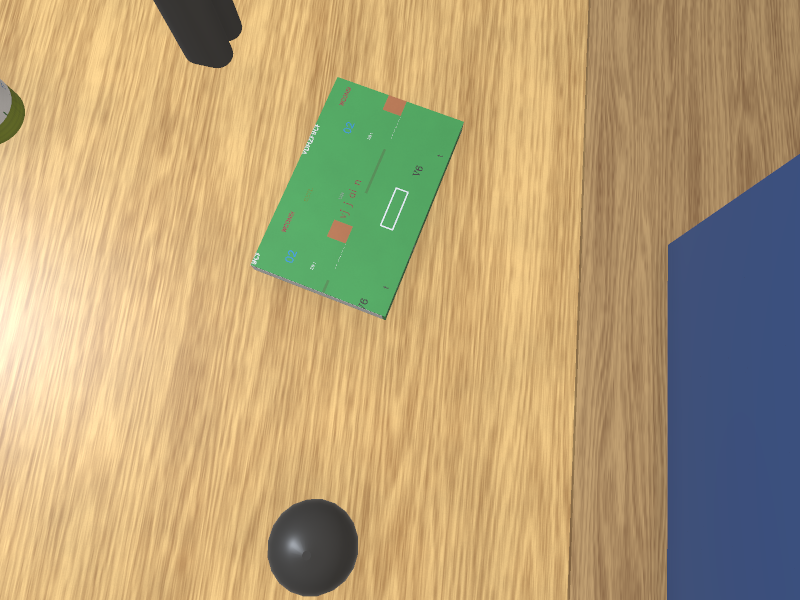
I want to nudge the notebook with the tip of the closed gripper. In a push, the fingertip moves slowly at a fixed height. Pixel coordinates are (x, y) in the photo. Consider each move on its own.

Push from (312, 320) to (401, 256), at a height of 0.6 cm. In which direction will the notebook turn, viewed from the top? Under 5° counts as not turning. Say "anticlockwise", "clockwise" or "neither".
anticlockwise

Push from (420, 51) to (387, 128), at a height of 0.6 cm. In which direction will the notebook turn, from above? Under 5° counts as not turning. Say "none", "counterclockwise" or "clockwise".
none

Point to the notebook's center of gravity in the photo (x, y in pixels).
(360, 194)

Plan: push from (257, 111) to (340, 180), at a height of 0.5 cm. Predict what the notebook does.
It slides along with almost no turn.

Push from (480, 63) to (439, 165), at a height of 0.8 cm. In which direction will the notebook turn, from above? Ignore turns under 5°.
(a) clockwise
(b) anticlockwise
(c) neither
a

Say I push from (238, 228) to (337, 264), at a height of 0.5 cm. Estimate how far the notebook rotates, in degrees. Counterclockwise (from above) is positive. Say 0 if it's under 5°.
31
